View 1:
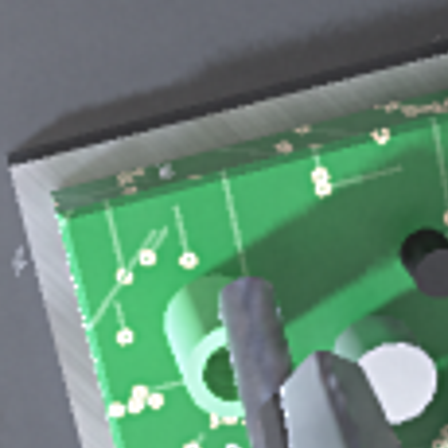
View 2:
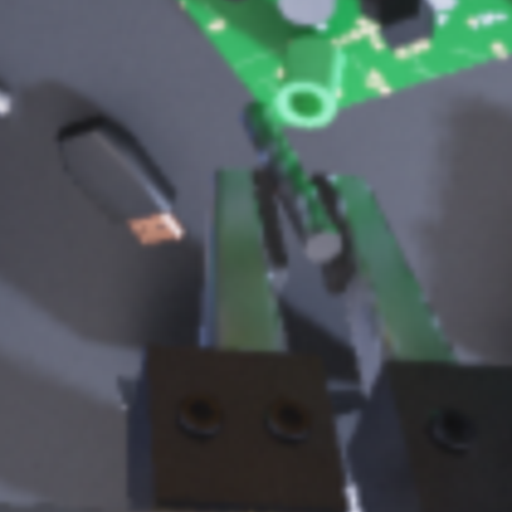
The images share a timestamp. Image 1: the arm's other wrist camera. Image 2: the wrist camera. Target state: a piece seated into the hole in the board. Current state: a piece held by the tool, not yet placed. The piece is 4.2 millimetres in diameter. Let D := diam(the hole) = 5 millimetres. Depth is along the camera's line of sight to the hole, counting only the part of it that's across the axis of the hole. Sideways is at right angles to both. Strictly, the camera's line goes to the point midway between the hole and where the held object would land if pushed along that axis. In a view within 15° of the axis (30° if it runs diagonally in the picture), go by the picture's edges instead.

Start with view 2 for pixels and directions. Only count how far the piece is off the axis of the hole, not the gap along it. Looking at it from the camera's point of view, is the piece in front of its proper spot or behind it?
behind

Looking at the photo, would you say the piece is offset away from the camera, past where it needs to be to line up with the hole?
Yes

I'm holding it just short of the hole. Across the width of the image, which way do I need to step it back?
To the right.

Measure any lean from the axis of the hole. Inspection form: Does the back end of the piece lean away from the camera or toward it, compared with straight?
The back end leans 14° toward the camera.

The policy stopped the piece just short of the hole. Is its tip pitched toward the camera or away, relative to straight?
Its tip is pitched away from the camera.

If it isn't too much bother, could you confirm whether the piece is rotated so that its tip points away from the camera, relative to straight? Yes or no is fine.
Yes

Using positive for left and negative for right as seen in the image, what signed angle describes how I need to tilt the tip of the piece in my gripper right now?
-23°

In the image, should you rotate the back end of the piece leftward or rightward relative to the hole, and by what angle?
Leftward, 23°
